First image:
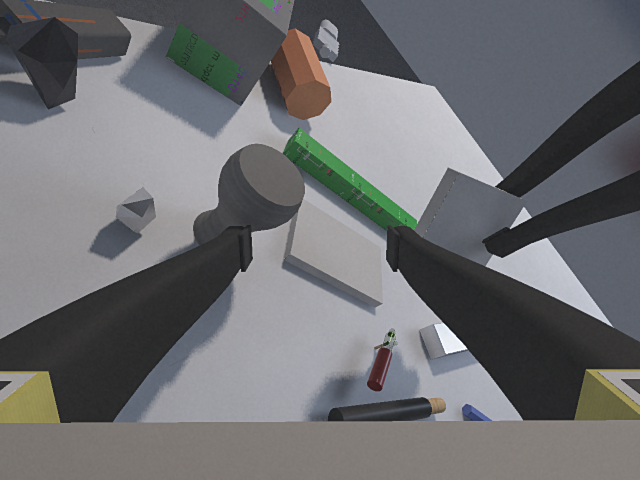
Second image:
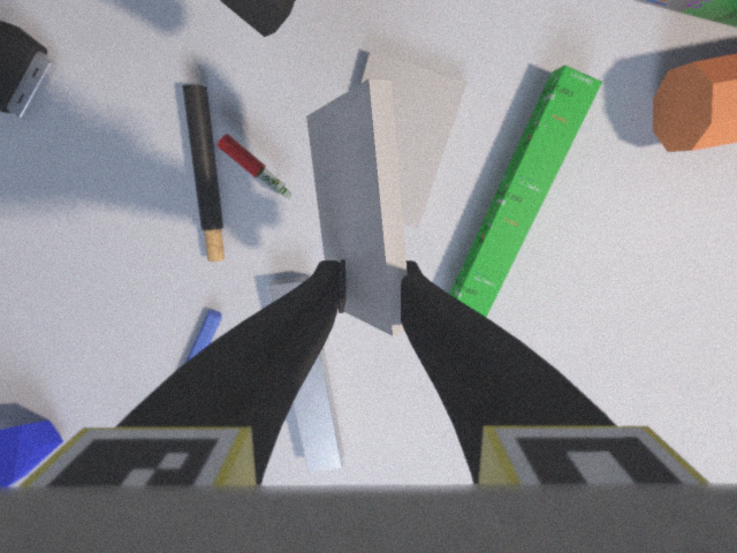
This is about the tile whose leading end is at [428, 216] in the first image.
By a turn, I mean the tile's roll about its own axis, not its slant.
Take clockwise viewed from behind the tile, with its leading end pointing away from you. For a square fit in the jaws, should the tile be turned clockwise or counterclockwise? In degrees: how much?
counterclockwise, 29 deg
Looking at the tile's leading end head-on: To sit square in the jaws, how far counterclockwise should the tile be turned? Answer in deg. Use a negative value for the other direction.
-29
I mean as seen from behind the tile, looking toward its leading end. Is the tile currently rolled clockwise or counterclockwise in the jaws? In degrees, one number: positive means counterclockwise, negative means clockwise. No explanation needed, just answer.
-29
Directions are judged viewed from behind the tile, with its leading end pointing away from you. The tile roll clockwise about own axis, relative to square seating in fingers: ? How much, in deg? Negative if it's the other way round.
29
